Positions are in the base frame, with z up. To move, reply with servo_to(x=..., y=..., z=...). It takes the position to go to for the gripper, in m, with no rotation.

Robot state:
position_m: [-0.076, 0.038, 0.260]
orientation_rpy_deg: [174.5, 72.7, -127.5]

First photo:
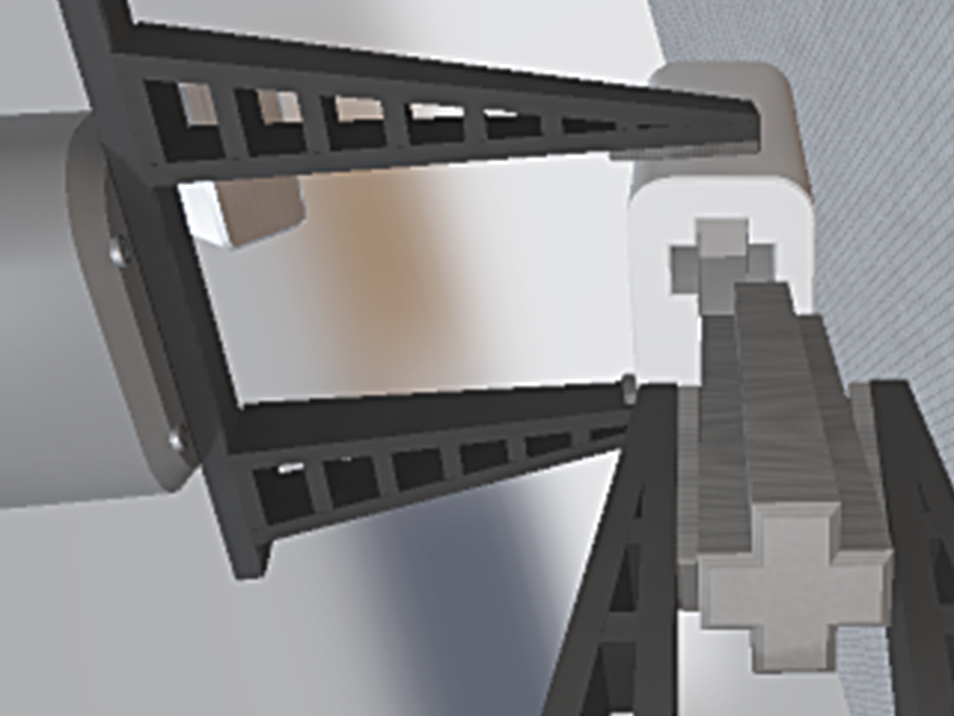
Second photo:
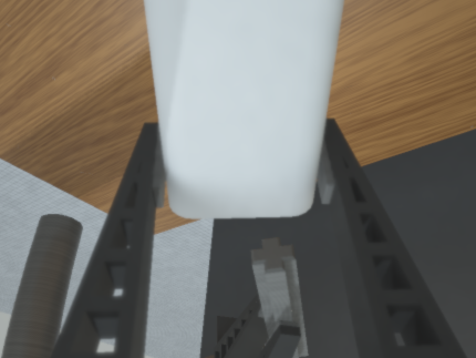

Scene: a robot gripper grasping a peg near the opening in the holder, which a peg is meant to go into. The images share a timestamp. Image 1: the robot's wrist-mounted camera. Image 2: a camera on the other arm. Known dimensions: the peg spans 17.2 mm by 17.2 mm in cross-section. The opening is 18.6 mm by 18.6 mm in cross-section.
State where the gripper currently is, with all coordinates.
[-0.076, 0.038, 0.260]
